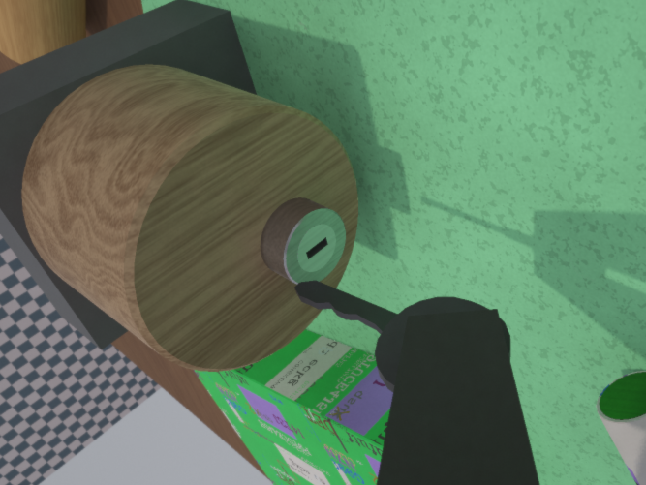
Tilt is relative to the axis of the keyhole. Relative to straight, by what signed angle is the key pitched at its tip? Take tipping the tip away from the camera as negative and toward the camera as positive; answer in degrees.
+3°

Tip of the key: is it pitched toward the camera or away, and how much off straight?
Toward, 3°

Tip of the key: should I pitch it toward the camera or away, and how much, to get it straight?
Away, 3°

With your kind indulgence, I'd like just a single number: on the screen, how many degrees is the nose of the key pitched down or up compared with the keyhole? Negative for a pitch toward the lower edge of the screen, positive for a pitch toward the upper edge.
-5°

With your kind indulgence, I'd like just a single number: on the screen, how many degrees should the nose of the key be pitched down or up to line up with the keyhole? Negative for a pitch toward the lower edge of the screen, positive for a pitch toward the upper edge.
+5°

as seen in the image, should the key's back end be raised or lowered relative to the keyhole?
it should be lowered.

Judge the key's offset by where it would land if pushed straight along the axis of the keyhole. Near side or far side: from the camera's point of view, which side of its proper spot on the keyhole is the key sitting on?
Near side

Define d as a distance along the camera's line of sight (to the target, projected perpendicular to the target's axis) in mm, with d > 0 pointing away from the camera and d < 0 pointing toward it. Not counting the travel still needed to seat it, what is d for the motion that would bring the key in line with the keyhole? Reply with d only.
4.1

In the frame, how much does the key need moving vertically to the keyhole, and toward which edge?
10.6 mm, toward the top edge

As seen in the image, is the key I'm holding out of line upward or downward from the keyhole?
downward
